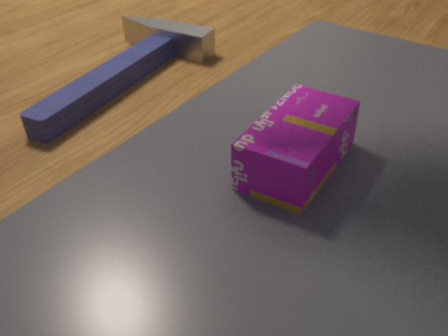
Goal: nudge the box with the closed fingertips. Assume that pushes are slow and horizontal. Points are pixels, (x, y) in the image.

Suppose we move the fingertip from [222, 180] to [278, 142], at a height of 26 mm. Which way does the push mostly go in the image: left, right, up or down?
right

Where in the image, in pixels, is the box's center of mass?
[298, 143]

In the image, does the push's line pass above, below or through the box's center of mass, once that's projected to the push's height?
Through it

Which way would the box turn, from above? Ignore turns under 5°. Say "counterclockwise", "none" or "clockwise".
none
